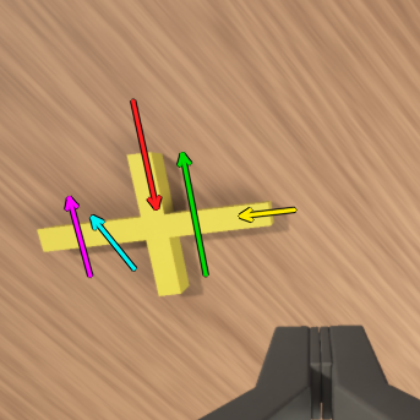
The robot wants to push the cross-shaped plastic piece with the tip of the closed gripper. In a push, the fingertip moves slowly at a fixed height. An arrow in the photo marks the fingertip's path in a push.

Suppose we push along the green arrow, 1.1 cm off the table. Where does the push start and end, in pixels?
From [205, 274] to [182, 154]

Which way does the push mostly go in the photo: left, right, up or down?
up

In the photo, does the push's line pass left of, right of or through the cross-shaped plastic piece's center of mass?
Right of it

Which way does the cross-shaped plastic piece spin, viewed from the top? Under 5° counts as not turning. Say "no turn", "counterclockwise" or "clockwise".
counterclockwise
